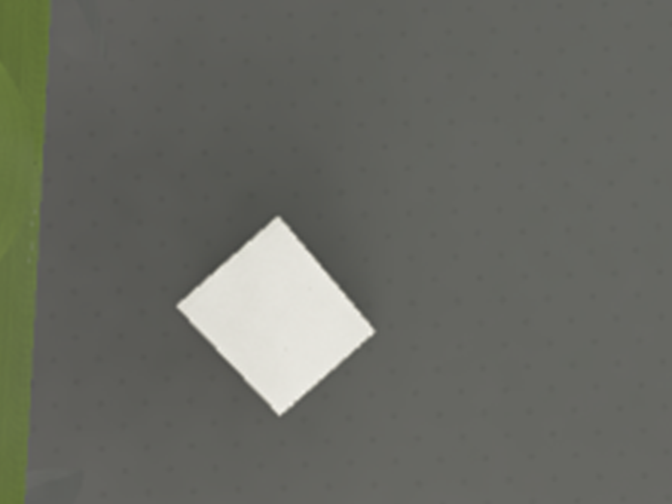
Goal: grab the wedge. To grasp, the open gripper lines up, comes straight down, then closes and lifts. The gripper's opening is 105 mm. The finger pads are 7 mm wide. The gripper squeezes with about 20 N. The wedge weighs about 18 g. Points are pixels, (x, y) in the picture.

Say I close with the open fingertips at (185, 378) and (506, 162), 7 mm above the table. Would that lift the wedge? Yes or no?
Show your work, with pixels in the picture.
Way in: clear.
The fingers overlap it by 13 mm from their tips.
Width at the pads: 34 mm
Once gripped, the pads press on it head-on.
Weight: about 18 g
Center of mass: (268, 306), 3 mm horizontally from the middle of where it's gripped
The pads can hold that.
Answer: Yes
